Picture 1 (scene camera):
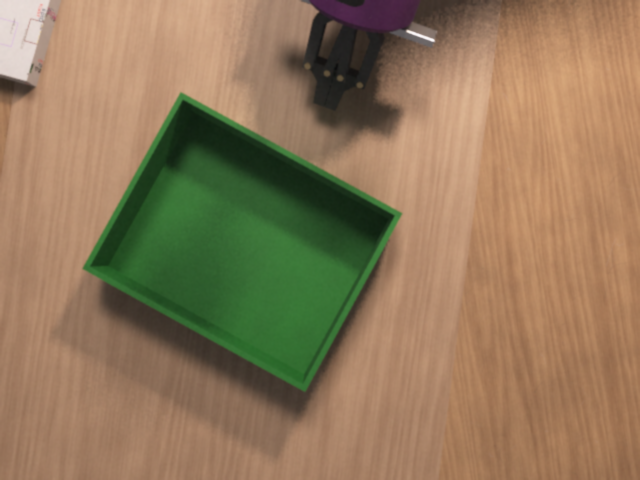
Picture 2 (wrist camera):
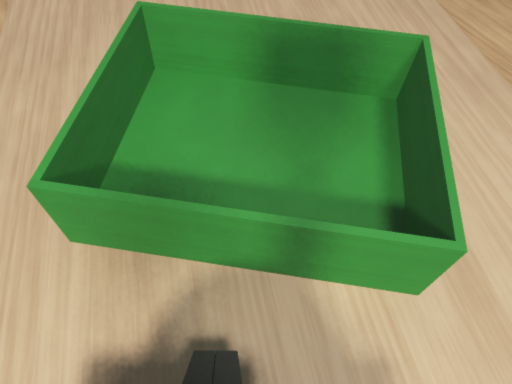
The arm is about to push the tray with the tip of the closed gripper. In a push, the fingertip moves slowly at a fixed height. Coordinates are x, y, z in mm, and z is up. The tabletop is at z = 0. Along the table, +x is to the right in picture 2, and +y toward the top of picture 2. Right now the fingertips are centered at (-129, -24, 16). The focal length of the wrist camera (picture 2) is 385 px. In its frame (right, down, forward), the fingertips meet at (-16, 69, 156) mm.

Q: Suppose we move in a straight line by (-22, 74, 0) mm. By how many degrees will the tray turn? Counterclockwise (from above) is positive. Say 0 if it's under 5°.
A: -11

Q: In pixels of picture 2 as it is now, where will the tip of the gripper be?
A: (180, 206)

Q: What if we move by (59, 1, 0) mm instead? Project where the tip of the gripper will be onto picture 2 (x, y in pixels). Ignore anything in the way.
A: (360, 360)

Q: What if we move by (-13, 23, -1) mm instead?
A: (188, 306)

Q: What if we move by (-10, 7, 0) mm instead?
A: (193, 345)

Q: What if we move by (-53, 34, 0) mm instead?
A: (102, 281)
